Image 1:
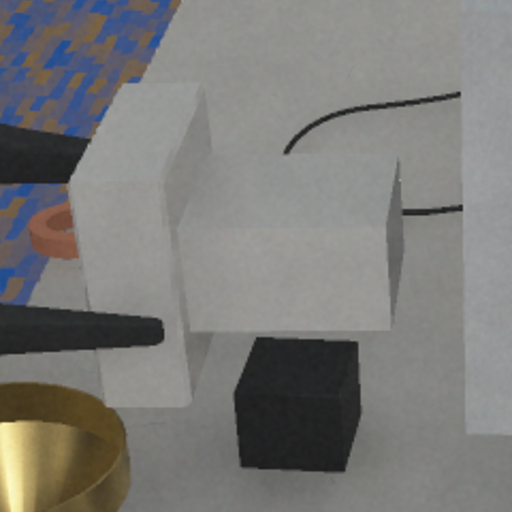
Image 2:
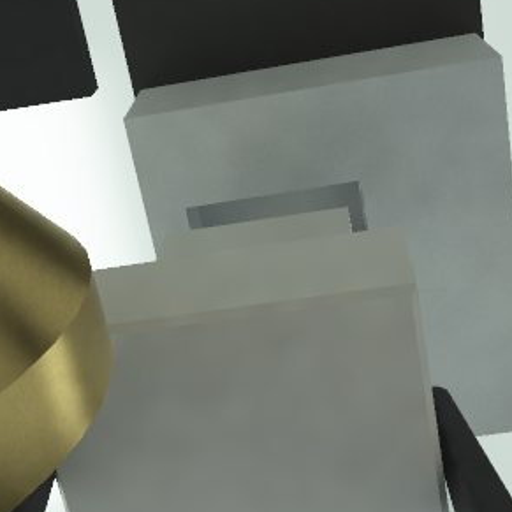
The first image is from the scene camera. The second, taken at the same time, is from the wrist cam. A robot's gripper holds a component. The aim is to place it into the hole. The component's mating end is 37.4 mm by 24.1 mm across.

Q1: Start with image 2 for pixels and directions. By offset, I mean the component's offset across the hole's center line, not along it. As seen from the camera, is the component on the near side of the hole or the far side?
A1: near

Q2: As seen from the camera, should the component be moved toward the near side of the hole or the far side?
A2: far

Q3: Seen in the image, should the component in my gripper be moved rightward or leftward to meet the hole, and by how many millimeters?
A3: Rightward, 3.4 mm

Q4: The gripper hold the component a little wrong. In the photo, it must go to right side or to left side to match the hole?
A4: Right side

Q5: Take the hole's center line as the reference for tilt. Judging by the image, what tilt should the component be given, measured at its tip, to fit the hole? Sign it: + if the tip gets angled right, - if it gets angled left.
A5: -2°

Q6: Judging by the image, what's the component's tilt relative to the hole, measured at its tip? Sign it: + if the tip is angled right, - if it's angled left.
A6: 2°

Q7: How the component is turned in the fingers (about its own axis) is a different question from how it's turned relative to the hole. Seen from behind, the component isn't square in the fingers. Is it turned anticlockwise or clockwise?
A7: anticlockwise

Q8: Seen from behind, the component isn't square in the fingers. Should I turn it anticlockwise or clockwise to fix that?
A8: clockwise

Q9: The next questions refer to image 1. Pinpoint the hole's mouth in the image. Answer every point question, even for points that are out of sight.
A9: (473,224)

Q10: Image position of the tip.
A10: (395,239)

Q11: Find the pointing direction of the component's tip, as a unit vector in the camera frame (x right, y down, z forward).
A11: [1.00, 0.00, -0.05]

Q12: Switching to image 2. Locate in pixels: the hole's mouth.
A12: (282,246)

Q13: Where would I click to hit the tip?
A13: (266,273)

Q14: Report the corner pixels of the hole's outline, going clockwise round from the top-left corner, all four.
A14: (185,208), (360,180), (376,284), (207,309)

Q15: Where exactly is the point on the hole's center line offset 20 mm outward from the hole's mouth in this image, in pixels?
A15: (282,290)

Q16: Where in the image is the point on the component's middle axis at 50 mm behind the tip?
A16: (252,427)

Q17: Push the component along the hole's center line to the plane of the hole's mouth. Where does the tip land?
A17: (267,238)

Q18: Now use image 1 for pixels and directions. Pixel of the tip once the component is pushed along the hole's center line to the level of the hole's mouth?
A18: (472,241)
